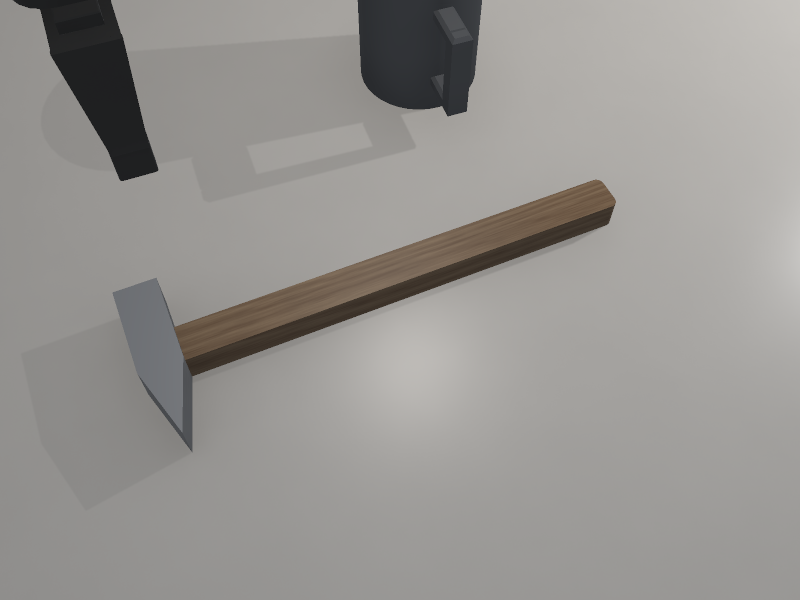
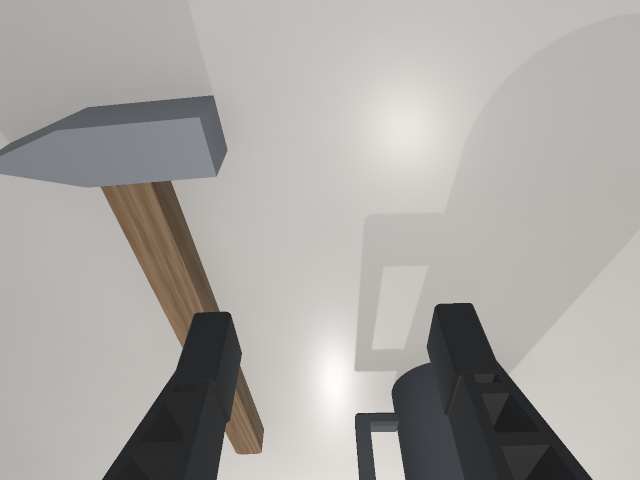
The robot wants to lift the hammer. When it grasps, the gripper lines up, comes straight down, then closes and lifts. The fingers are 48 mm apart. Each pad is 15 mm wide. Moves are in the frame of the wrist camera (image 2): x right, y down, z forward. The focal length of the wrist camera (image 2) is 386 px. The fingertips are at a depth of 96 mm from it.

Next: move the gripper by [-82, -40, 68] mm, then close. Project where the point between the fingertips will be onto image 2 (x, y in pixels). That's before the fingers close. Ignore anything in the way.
[134, 198]

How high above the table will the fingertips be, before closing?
8 mm

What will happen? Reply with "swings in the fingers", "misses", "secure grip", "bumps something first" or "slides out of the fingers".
secure grip
